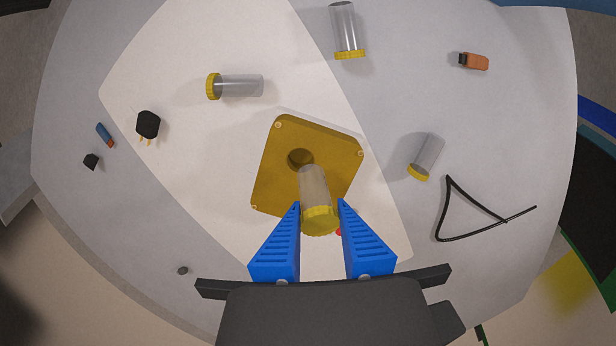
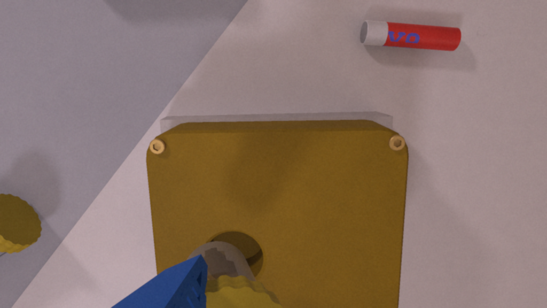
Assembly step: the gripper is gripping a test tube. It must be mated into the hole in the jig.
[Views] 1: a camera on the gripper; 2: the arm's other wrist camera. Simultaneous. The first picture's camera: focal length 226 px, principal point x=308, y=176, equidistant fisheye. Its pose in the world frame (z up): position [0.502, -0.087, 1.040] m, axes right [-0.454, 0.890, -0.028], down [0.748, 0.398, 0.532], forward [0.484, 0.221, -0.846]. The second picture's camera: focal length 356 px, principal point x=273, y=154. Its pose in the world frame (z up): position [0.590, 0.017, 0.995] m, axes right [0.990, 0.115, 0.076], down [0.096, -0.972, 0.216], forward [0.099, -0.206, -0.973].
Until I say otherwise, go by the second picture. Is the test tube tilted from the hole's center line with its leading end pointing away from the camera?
Yes

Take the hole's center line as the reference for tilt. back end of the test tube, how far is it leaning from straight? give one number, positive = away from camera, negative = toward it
-16°

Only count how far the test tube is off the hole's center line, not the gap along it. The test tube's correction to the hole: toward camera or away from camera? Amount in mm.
Away from camera, 7.2 mm.

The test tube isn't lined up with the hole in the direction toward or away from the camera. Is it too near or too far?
Too near
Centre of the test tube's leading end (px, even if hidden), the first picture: x=310, y=173
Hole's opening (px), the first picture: x=300, y=161
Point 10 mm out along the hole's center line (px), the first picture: x=299, y=166
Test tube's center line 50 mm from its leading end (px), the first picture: x=320, y=226
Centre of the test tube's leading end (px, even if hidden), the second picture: x=215, y=272
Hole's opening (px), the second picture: x=233, y=260
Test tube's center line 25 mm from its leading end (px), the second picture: x=221, y=303
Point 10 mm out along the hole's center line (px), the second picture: x=230, y=273
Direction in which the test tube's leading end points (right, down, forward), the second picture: [-0.22, 0.01, 0.98]
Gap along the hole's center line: 22.9 mm
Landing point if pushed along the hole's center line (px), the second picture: x=224, y=241
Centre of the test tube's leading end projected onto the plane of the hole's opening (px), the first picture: x=310, y=161
